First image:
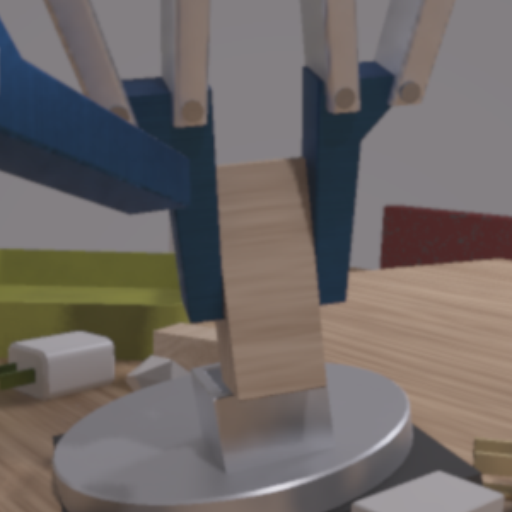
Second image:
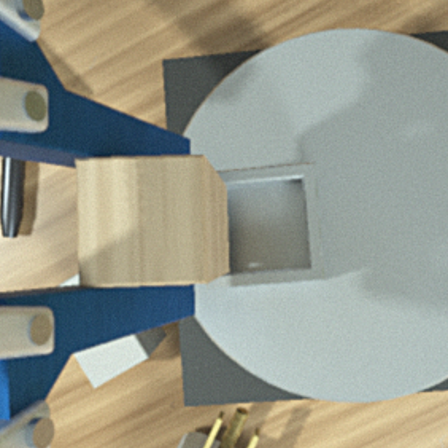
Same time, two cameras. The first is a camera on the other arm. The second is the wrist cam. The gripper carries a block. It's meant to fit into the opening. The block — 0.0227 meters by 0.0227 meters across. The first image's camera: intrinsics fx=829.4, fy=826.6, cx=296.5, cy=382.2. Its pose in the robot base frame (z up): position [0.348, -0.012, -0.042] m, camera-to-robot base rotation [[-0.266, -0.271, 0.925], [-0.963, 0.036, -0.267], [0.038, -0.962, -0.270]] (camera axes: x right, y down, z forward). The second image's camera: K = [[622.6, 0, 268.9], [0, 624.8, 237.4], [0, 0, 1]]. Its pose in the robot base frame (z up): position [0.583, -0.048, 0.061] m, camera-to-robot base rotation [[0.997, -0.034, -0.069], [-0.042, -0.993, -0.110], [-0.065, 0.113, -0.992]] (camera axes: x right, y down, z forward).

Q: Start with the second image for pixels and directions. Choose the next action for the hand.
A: Swing the block's rear end 4° left and 3° up in the image, pivoting on its tip. Twist it 3° counterclockwise, as seen from its rear end. Shift the block 19.9 mm right and 1.2 mm up in the image. Then guide it straight in.
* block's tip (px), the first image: [273, 385]
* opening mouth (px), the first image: [254, 370]
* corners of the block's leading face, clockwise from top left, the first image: [225, 383], [302, 370], [324, 387], [240, 401]
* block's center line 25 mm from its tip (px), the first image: [262, 290]
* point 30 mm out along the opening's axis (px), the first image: [238, 266]
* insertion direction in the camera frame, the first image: [0.13, 0.94, 0.32]
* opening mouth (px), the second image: [260, 225]
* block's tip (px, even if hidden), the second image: [185, 230]
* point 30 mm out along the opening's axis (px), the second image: [247, 213]
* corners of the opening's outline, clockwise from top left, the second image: [213, 185], [301, 177], [308, 267], [219, 274]
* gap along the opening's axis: 1.5 mm
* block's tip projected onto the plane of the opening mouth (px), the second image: [186, 230]
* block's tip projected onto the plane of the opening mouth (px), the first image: [273, 390]
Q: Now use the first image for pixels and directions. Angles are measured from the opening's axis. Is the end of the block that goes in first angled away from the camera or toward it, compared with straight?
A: toward
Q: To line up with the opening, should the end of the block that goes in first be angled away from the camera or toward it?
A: away
